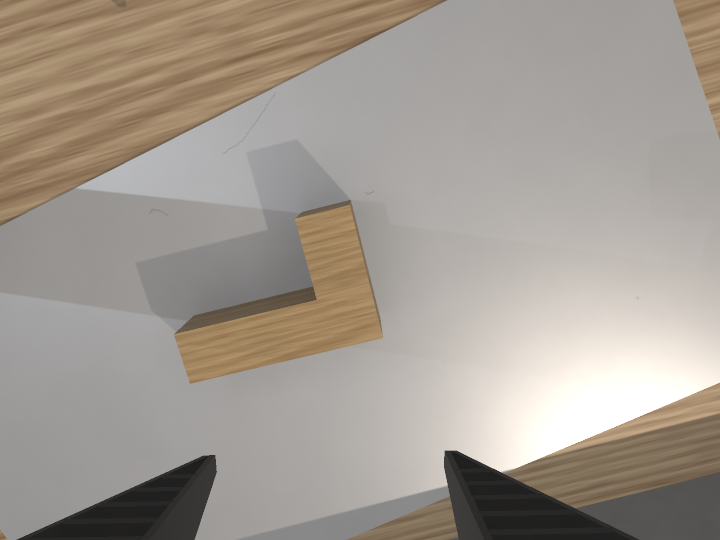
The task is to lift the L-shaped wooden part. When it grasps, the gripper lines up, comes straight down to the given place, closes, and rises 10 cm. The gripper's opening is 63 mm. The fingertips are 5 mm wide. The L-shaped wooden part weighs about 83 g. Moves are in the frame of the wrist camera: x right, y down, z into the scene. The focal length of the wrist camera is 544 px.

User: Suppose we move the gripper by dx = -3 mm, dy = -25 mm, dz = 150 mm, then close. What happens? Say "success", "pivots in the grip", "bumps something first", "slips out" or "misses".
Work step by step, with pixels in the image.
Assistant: Open fingertips: (283, 322) and (397, 319)
Their height above the table: 11 mm
Way in: a finger hits the L-shaped wooden part at (270, 340).
Answer: bumps something first

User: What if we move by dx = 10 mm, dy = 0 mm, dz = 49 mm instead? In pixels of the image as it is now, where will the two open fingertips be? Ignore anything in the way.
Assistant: (277, 415) and (449, 411)

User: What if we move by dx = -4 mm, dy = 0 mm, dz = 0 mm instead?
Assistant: (200, 463) and (428, 459)
